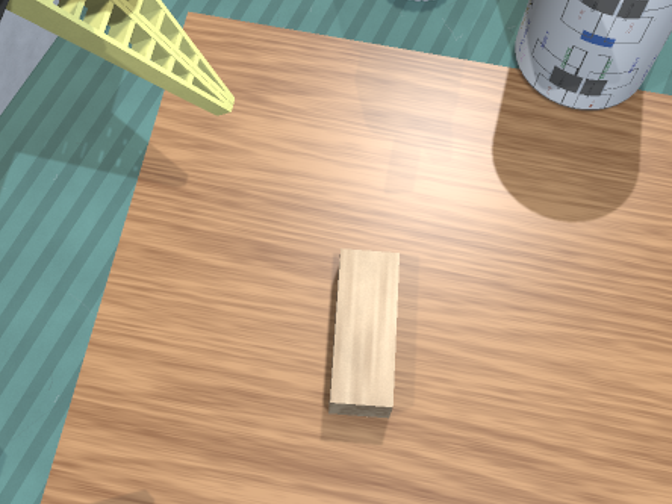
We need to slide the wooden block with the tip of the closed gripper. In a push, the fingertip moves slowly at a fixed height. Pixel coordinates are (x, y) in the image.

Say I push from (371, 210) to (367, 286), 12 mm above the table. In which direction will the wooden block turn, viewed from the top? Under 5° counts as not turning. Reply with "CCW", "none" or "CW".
none
